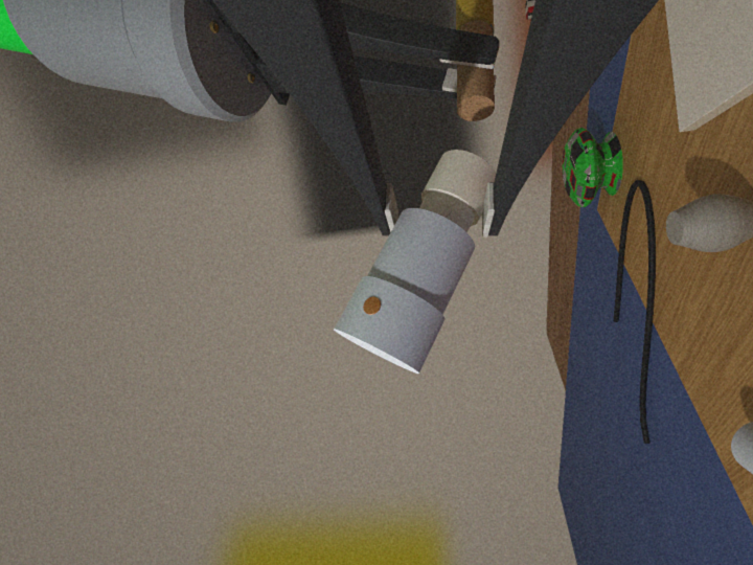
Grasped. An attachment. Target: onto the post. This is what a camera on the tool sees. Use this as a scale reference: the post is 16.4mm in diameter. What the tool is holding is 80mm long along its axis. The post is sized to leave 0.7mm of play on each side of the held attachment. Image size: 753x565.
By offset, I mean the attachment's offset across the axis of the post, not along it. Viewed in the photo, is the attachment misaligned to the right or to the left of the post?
Left
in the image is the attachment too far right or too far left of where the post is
too far left
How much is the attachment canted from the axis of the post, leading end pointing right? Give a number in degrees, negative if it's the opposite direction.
24
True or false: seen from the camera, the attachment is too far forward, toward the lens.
True
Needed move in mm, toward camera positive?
-7.1 mm
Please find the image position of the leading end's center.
(469, 170)
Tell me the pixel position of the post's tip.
(475, 109)
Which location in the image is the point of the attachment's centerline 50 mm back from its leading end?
(413, 278)
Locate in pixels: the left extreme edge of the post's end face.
(456, 110)
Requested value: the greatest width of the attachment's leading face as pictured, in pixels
61 px
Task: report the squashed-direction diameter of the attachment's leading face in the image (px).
33 px
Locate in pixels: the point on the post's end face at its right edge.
(494, 107)
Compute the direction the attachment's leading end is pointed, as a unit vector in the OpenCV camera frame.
[0.45, -0.86, 0.23]
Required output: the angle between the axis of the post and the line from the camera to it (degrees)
51°
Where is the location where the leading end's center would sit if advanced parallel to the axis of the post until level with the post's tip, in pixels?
(468, 98)
